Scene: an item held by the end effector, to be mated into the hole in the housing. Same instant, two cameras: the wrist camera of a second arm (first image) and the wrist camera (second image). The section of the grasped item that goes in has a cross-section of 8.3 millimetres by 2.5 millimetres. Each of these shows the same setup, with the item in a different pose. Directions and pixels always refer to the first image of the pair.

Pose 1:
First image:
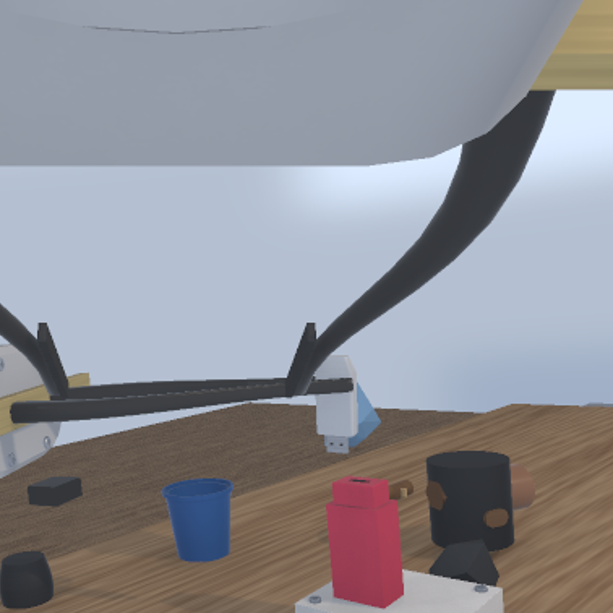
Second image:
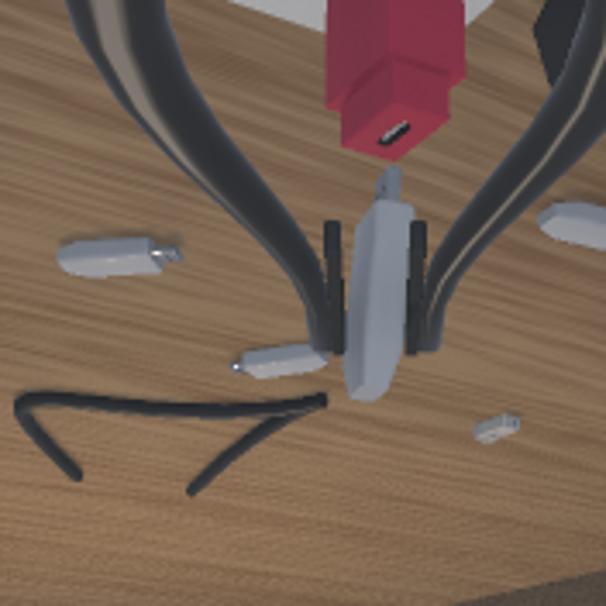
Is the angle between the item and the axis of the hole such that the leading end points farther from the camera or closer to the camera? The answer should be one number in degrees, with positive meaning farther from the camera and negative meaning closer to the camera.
5

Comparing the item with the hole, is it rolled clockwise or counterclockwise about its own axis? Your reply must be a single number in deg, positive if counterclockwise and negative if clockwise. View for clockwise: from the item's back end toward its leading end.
15

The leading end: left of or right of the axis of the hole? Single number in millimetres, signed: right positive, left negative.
-7.0
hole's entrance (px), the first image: (359, 480)
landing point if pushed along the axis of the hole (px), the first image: (340, 482)

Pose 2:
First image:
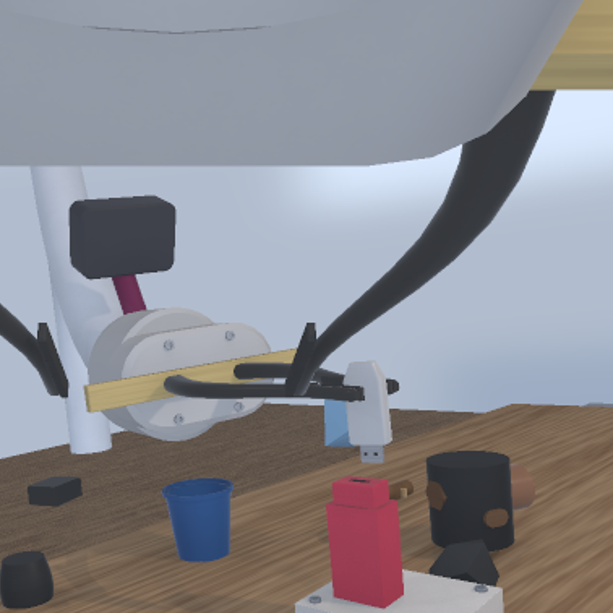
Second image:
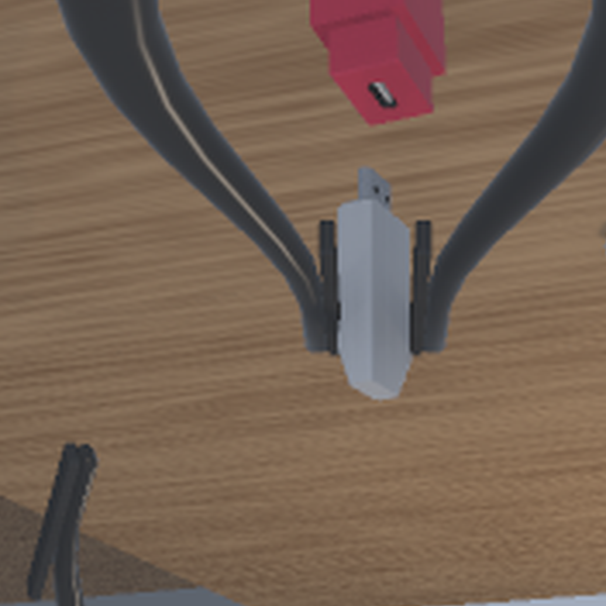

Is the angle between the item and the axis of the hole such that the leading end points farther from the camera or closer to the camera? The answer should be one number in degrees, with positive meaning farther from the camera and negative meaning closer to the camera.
1

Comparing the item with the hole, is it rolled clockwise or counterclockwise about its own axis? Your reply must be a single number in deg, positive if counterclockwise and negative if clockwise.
8

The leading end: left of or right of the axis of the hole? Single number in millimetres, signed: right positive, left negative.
5.1
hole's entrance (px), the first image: (359, 480)
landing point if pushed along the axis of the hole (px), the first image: (374, 486)

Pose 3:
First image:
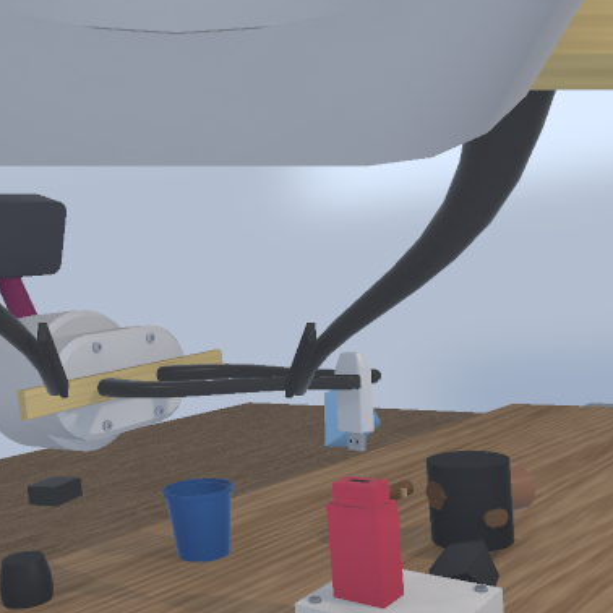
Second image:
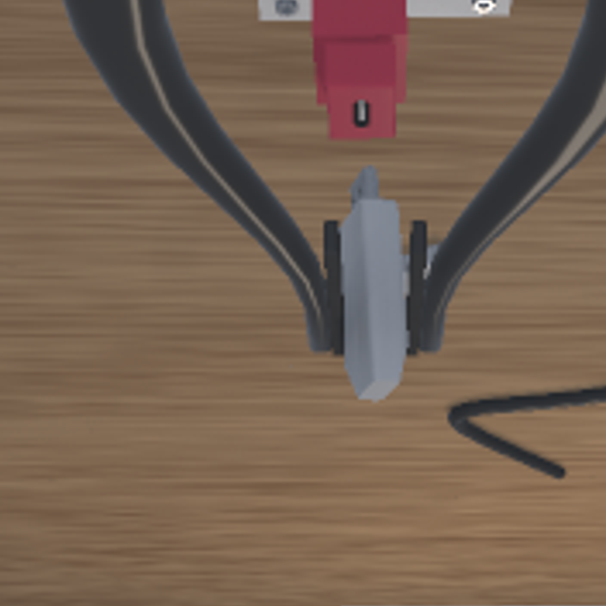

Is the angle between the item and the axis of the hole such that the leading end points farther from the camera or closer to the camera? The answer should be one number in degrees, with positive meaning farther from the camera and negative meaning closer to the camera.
-2

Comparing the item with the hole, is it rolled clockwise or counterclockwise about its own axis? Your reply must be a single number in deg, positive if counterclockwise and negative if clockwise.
-19

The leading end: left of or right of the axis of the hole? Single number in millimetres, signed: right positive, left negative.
0.0
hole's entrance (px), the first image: (359, 480)
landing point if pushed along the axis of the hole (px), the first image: (359, 480)

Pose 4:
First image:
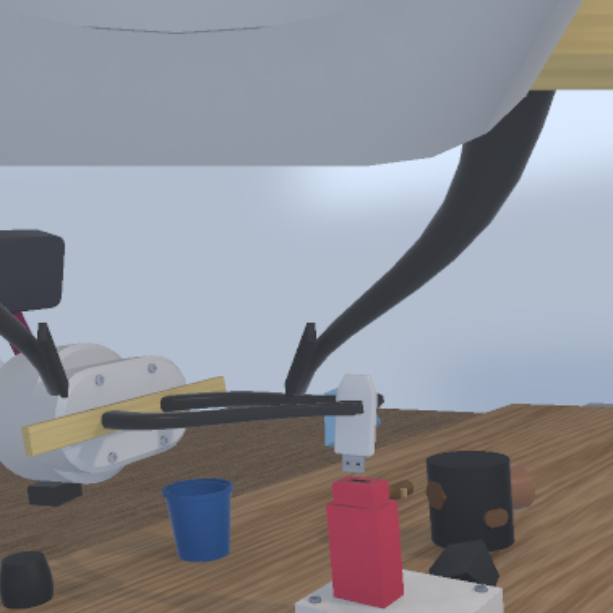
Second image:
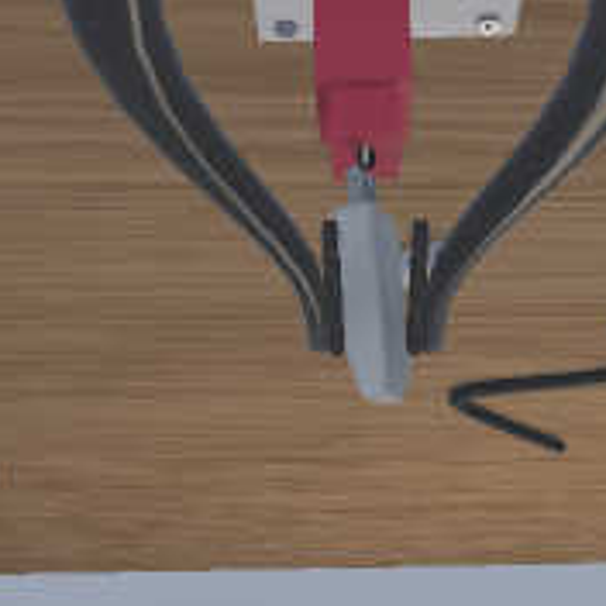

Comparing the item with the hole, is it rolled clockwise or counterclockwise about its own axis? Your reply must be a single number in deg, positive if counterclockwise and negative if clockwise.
20

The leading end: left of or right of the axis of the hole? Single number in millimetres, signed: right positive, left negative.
-2.0
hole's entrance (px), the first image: (359, 480)
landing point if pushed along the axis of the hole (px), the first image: (353, 481)

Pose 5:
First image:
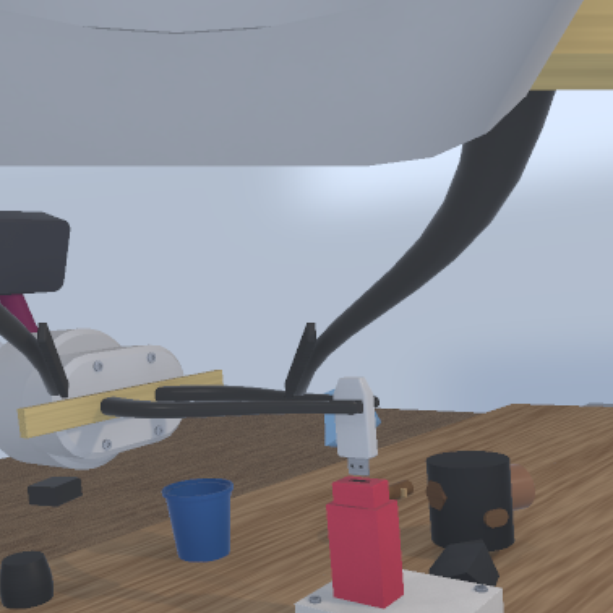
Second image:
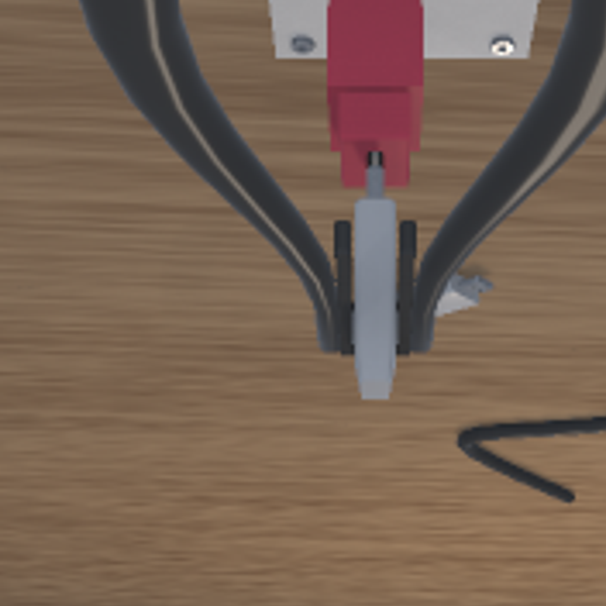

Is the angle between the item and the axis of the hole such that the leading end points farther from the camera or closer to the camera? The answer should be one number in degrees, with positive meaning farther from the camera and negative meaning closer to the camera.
0

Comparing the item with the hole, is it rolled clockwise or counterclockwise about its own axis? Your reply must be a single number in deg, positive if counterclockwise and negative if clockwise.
0

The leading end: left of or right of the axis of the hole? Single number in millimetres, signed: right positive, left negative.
0.0
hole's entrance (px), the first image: (359, 480)
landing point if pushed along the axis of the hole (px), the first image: (359, 480)

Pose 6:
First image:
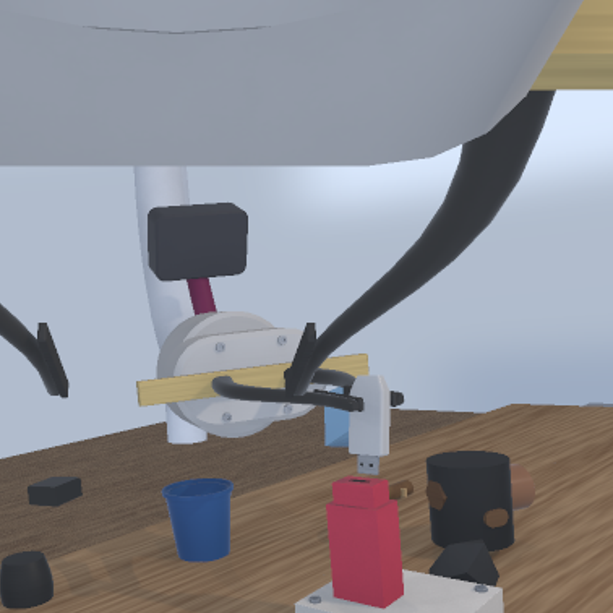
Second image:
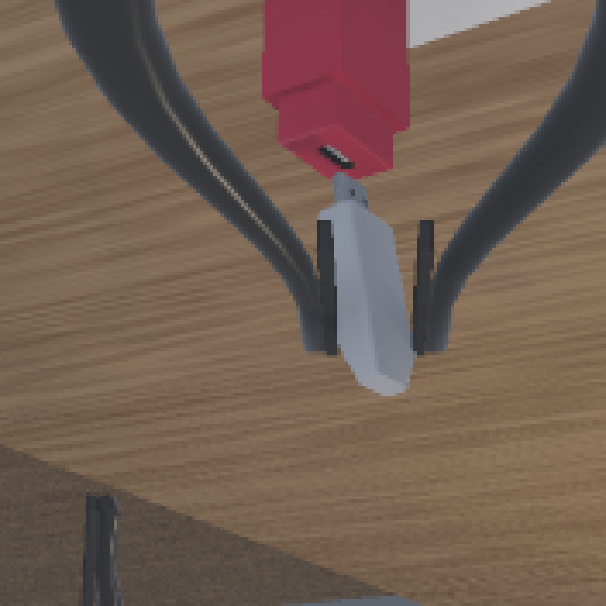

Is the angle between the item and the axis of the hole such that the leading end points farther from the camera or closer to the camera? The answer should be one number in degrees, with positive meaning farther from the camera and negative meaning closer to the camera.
-8

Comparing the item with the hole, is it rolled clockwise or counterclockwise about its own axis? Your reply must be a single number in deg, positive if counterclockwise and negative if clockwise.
0

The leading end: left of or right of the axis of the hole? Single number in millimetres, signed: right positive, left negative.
3.1
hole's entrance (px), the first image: (359, 480)
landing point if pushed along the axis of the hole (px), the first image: (368, 481)
